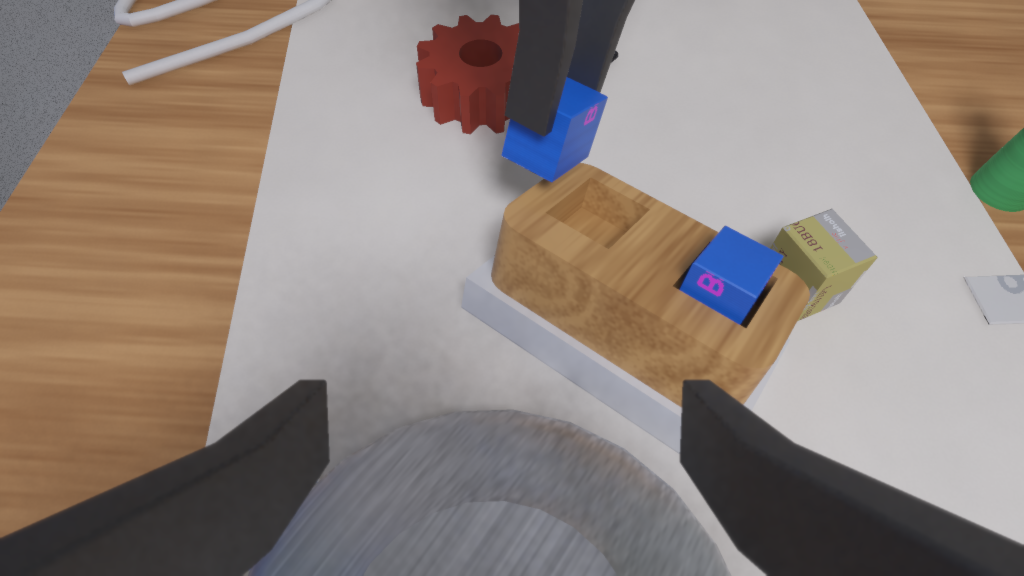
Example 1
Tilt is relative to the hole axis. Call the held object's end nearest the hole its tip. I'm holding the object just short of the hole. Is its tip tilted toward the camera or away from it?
Toward the camera.
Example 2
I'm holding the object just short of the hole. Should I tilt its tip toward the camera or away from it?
Away from the camera.
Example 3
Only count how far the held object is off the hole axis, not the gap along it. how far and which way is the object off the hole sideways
20.3 mm left
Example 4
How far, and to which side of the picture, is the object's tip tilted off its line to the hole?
2° to the left
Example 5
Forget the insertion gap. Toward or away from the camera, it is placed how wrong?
Too far away from the camera
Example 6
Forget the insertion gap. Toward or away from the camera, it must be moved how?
Toward the camera
